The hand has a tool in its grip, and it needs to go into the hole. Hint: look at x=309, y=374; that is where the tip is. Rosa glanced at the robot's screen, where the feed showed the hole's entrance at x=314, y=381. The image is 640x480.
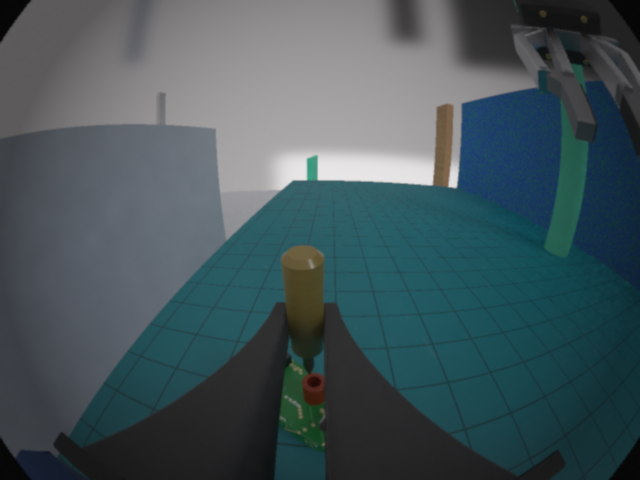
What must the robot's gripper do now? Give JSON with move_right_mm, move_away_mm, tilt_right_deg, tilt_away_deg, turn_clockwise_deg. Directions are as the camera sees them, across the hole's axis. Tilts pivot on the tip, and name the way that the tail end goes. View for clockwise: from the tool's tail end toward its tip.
{"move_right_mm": 2.1, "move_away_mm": -1.5, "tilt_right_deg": 0, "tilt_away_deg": 4, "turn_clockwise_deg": 0}
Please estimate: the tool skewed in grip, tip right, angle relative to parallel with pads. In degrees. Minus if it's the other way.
0
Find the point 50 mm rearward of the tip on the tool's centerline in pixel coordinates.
x=304, y=297
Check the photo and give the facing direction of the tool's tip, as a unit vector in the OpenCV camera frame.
[0.00, 0.90, 0.44]
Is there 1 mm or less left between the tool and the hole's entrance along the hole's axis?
No
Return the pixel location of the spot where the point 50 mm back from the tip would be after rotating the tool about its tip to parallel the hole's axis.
x=305, y=292
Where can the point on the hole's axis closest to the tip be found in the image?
x=313, y=376
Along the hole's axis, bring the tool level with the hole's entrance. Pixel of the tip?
x=309, y=379
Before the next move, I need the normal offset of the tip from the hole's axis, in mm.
3 mm
